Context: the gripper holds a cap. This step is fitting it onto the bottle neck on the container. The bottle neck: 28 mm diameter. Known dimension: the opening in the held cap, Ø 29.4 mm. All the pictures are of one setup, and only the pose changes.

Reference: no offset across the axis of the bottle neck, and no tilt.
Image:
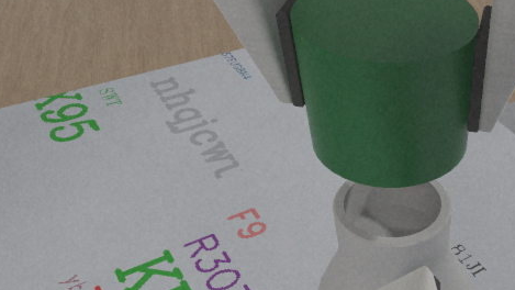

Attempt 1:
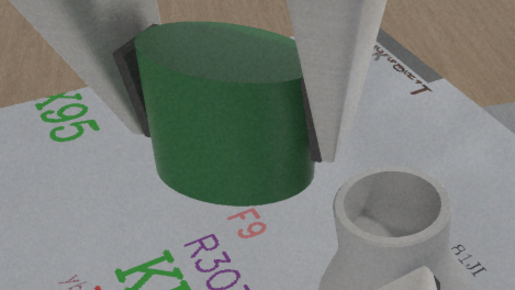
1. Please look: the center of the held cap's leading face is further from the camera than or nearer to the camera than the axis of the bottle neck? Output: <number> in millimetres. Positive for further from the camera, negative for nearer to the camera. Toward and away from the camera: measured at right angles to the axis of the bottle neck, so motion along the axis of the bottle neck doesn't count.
9.8
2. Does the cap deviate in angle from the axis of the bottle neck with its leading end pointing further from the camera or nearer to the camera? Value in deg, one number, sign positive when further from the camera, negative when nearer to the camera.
-9

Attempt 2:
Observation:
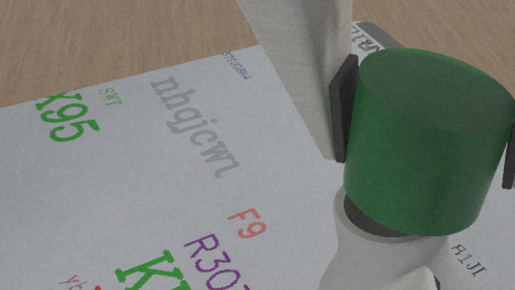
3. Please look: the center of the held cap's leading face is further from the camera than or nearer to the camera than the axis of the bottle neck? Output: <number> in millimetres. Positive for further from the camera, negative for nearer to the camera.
-0.6
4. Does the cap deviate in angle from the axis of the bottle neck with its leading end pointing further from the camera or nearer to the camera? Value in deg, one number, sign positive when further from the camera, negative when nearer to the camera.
-5

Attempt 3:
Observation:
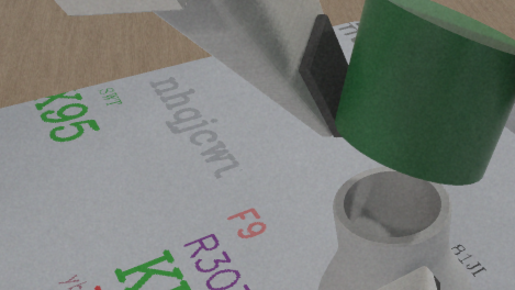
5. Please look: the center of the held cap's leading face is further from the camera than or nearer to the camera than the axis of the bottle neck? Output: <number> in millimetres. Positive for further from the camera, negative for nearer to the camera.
-2.7
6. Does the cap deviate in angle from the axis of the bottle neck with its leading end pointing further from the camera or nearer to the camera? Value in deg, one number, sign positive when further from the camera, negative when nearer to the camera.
-16

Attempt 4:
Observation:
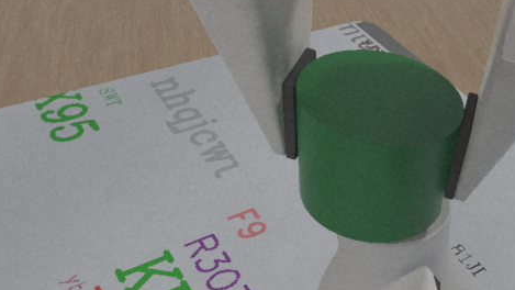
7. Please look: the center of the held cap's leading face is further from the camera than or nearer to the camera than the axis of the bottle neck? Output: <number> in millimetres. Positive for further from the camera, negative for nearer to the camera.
-0.1

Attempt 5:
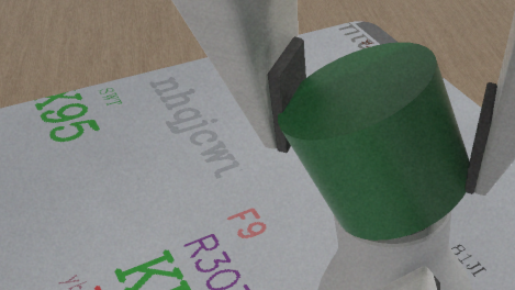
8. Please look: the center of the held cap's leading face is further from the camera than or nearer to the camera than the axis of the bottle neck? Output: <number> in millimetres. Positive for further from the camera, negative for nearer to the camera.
-2.8
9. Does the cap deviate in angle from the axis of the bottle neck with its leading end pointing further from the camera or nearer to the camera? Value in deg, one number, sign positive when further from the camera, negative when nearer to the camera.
-4

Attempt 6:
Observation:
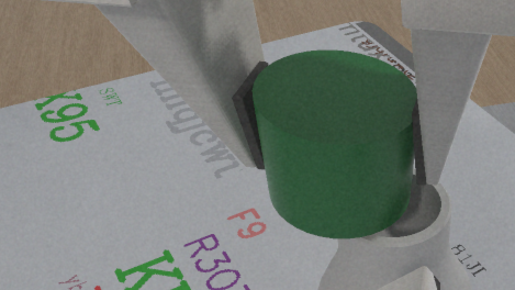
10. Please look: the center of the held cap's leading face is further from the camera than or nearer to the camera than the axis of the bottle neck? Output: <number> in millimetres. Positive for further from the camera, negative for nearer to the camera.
3.9
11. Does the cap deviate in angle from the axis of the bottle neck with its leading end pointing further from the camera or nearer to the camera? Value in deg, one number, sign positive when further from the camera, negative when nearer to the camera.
2

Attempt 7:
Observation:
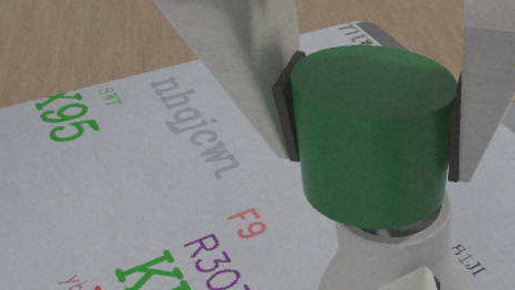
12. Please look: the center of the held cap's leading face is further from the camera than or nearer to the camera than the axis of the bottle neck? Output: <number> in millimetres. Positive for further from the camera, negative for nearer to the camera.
1.0
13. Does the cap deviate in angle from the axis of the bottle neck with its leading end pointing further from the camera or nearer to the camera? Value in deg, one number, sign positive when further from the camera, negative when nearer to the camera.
-6
